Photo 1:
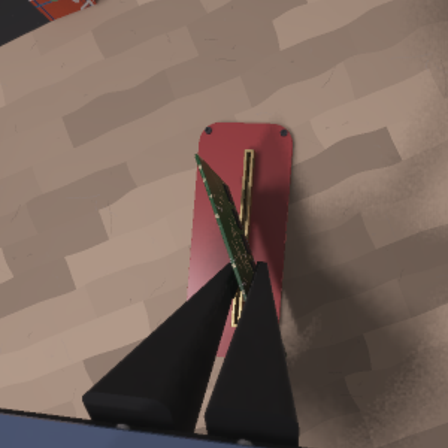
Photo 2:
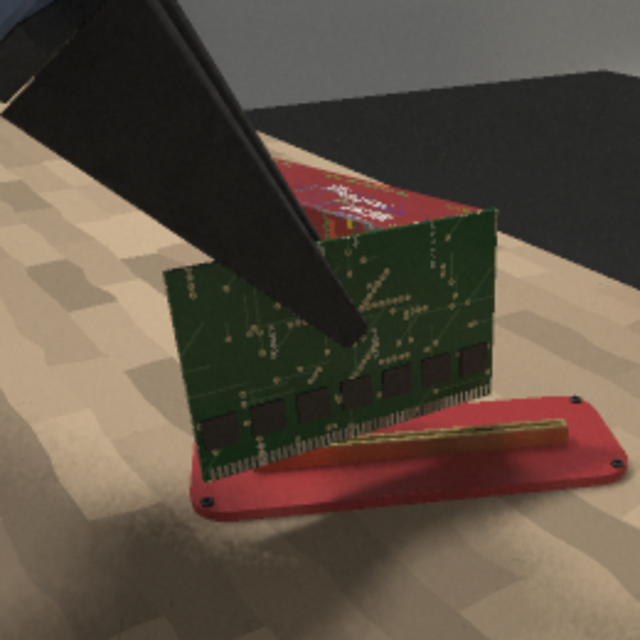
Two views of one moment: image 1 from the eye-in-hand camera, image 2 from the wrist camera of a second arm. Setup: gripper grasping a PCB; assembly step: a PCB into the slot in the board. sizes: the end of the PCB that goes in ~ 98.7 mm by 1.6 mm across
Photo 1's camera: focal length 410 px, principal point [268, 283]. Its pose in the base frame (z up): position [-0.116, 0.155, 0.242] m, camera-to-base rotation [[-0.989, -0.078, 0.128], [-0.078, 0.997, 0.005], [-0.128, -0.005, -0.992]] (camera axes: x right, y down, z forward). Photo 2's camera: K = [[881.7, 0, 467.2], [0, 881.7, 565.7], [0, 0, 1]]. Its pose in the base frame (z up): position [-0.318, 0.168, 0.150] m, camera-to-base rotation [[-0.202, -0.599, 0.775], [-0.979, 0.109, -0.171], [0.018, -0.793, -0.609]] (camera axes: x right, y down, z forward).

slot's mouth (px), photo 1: [242, 238]
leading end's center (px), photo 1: [256, 270]
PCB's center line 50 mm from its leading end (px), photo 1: [238, 266]
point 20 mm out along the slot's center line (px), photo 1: [235, 233]
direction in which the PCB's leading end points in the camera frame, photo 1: [0.13, 0.01, 0.99]
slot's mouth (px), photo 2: [413, 434]
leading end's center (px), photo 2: [359, 434]
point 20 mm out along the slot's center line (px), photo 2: [412, 377]
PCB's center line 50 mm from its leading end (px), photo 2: [348, 270]
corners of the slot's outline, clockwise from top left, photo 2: [263, 445], [554, 421], [555, 424], [263, 448]
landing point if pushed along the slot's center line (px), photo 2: [360, 456]
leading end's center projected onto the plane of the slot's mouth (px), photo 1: [258, 271]
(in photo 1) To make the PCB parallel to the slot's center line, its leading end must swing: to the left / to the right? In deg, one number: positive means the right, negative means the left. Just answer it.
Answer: 0
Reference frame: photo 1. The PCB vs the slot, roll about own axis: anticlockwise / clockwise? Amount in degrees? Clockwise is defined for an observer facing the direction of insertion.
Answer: anticlockwise, 24 degrees
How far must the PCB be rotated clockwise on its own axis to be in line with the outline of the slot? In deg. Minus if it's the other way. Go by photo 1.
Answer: +24
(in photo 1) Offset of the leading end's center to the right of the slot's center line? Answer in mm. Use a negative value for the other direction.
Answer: +9.6
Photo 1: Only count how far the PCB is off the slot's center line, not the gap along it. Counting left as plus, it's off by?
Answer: -9.6 mm
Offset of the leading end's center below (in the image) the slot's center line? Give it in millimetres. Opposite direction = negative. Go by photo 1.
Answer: +19.1
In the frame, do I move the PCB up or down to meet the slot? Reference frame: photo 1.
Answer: up
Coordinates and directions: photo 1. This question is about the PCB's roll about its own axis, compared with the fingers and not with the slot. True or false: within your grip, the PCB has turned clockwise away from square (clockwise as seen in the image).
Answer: False
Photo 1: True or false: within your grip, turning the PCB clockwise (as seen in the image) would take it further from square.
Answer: False
